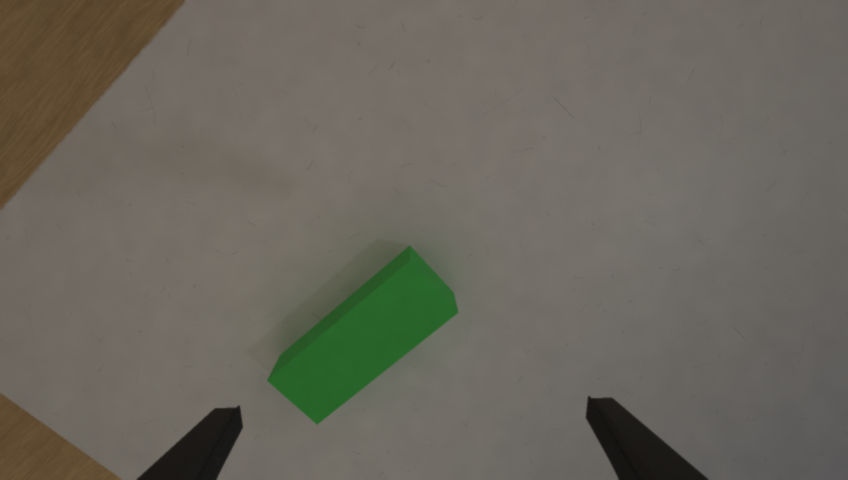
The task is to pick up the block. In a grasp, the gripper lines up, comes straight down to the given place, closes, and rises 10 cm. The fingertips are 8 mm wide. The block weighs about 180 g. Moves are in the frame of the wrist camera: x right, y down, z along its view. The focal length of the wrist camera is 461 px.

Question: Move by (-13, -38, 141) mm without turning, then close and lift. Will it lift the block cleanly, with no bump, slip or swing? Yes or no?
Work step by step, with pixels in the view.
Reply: Open fingertips: (312, 265) and (484, 261)
Their height above the table: 37 mm
Way in: clear.
Between the pads: nothing. They close 4 mm short of it.
Answer: No

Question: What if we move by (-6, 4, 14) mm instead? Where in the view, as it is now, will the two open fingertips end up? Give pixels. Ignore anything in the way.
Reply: (240, 413) and (553, 404)

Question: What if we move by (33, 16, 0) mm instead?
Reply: (351, 470) and (694, 460)

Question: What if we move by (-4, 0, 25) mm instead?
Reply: (257, 389) and (550, 381)

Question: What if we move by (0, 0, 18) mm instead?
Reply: (262, 396) and (568, 388)

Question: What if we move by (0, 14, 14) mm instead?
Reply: (258, 441) and (571, 432)

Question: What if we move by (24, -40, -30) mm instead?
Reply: (291, 296) and (727, 287)

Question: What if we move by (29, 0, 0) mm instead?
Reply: (338, 416) and (681, 406)
